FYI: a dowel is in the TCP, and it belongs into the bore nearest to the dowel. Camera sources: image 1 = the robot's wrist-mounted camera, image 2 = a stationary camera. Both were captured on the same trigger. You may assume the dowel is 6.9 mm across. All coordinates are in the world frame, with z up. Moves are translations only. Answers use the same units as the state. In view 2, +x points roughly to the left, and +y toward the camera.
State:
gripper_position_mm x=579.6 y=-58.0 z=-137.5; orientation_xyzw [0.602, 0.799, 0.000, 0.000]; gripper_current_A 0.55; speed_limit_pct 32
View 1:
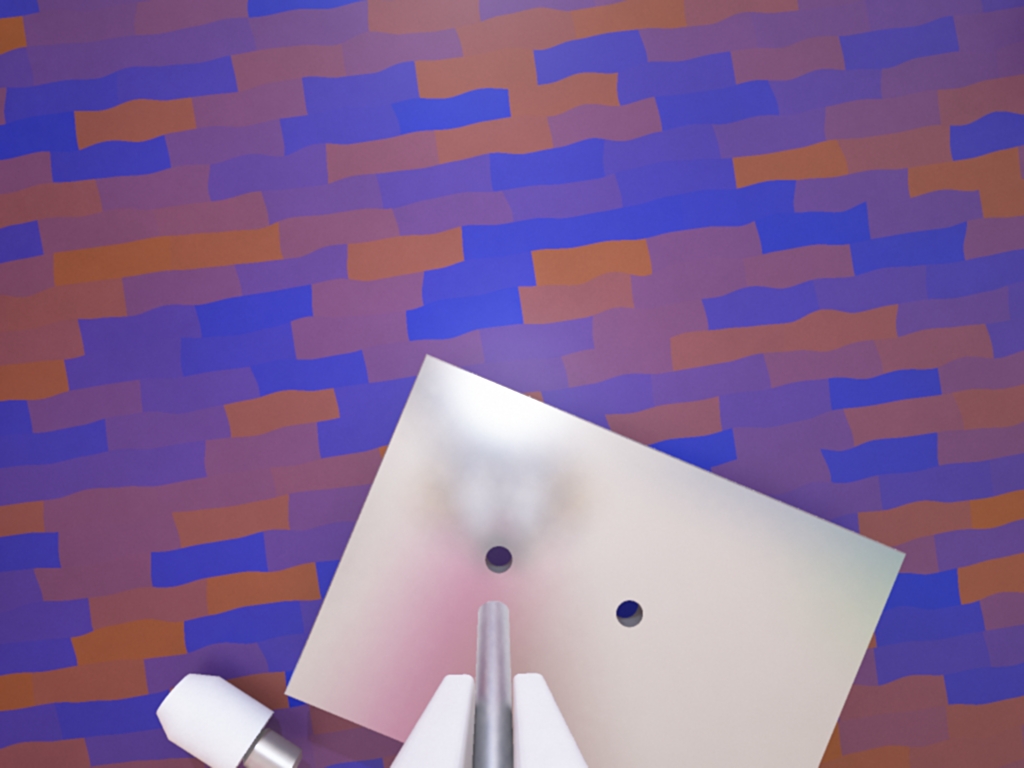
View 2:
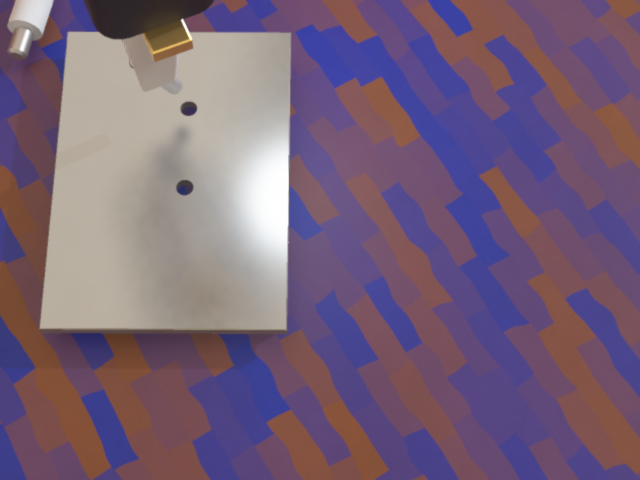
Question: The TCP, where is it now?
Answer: x=579.6 y=-58.0 z=-137.5
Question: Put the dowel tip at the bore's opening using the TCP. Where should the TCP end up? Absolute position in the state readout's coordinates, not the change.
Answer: x=575.9 y=-58.3 z=-156.3
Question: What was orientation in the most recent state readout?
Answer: [0.602, 0.799, 0.000, 0.000]
